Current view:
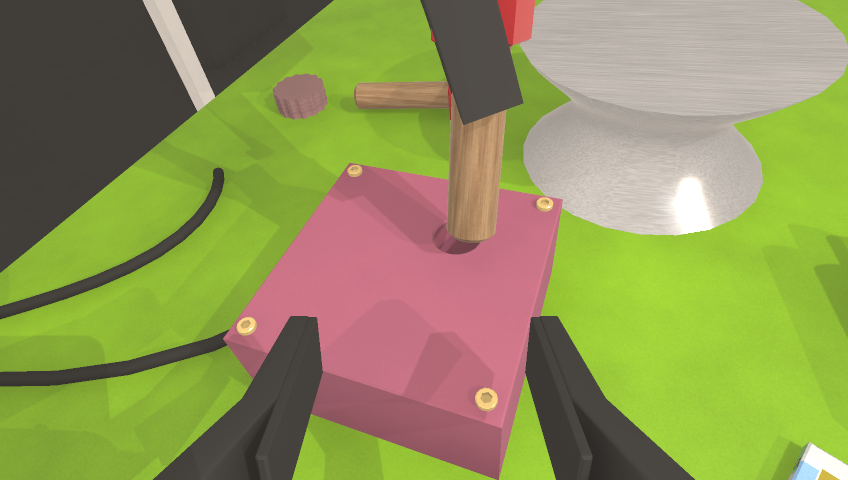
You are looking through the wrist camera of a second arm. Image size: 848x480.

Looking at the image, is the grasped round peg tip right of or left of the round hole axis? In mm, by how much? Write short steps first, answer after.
Tip at (470, 234), round hole at (456, 235)
Gap along the axis ≈ 9.9 mm
Pushed straight in, it lands at (471, 255)
Its miss has a component of 13.5 px right
Scale that way ≈ 3.01 px/mm
Offset = 13.5 / 3.01 = 4.5 mm
So: right, 4.5 mm
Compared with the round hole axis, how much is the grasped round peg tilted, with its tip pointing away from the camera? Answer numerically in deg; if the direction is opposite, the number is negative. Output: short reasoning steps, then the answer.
If it were straight, the grasped round peg would be seen about 43° from end-on
It's seen about 64° from end-on
Its tail end leans 64 - 43 = 21° farther from the camera, so its tip points closer to the camera
So: -21
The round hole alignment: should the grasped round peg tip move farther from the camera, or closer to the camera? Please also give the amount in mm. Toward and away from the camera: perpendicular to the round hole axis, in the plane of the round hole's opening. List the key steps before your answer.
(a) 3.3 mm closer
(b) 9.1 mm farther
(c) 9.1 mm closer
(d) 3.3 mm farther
Tip at (470, 234), round hole at (456, 235)
Gap along the axis ≈ 9.9 mm
Pushed straight in, it lands at (471, 255)
Its miss has a component of 20.3 px closer to the camera
Scale that way ≈ 2.23 px/mm
Offset = 20.3 / 2.23 = 9.1 mm
So: b
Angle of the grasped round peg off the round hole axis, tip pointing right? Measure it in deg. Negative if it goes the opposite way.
-5
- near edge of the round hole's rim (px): (457, 253)
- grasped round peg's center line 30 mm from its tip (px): (476, 139)
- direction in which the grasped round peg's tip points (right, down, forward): [-0.01, 0.89, 0.45]
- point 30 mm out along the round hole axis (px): (452, 166)
